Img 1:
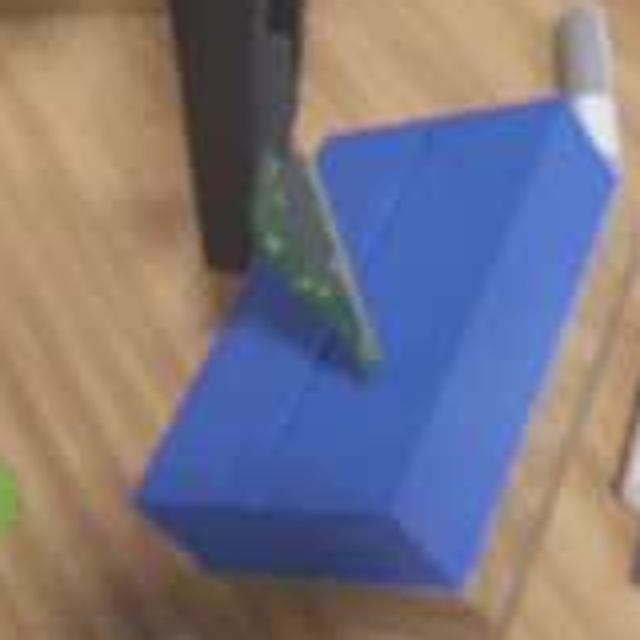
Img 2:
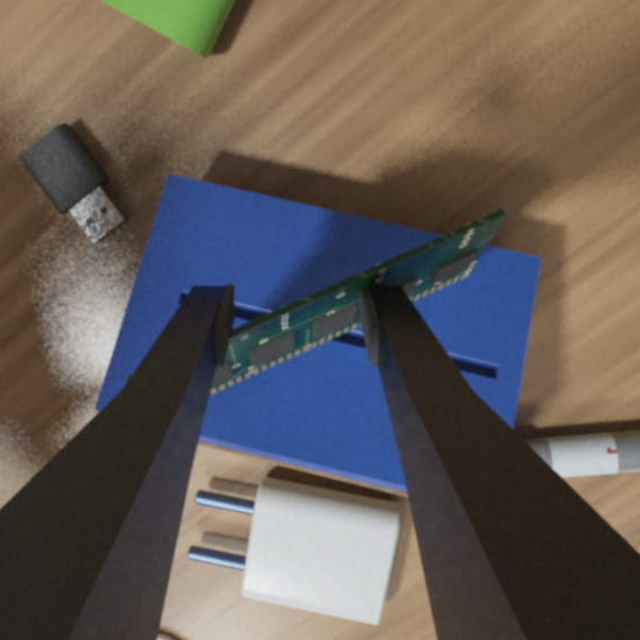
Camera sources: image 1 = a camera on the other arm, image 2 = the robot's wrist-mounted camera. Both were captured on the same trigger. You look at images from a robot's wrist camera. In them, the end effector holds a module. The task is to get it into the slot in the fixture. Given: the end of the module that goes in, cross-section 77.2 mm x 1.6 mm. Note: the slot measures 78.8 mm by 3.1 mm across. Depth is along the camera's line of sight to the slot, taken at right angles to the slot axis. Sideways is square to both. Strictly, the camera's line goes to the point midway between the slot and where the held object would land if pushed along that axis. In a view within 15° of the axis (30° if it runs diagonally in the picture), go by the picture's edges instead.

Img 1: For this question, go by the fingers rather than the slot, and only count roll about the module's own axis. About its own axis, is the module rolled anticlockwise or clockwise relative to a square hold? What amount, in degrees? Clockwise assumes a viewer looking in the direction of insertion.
Anticlockwise, 26°
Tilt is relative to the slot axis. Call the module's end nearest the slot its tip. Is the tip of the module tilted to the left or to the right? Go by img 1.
The tip is tilted to the right.
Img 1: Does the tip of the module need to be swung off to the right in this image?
No.
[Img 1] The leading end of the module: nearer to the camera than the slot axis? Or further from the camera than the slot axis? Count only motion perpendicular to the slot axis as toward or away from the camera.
Nearer
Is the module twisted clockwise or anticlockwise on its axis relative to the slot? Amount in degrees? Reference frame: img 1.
Anticlockwise, 39°
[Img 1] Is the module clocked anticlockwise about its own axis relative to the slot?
Yes
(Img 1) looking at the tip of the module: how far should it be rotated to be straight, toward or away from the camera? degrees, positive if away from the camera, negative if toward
+3°
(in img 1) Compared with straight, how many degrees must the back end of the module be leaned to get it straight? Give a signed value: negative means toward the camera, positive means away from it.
-3°
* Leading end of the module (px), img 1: (338, 247)
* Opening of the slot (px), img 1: (357, 279)
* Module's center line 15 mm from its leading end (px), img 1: (288, 192)
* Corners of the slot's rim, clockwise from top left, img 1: (422, 135), (434, 133), (281, 448), (268, 448)
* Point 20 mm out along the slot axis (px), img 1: (300, 207)
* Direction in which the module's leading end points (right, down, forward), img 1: [0.57, 0.63, 0.54]
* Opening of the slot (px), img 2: (337, 334)
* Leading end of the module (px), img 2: (317, 342)
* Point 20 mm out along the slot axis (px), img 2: (342, 313)
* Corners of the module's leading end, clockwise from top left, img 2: (162, 409), (459, 273), (462, 279), (165, 416)
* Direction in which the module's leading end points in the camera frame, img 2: [-0.01, 0.34, 0.94]
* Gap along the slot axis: 12.7 mm
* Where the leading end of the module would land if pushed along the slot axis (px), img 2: (316, 353)
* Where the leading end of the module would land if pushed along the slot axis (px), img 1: (374, 292)
